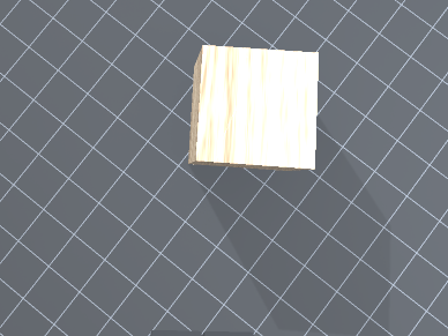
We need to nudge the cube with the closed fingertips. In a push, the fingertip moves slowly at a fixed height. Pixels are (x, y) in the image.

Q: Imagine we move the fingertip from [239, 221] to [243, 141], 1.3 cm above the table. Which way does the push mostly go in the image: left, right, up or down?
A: up

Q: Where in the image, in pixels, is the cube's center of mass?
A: [248, 112]

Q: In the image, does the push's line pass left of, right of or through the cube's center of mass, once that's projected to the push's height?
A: Through it

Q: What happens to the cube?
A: It slides along with almost no turn.
